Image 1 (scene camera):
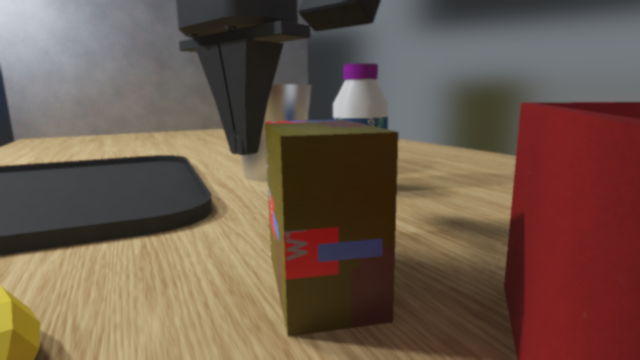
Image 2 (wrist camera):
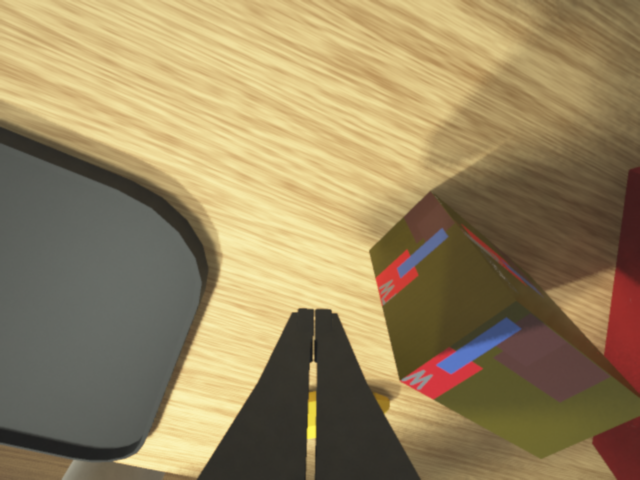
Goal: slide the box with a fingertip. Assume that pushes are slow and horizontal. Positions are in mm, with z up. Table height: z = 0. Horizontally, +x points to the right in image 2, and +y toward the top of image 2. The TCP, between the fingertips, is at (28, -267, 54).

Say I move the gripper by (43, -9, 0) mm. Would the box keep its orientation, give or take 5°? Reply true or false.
true

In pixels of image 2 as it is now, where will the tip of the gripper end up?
(432, 337)

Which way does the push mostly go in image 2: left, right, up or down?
right
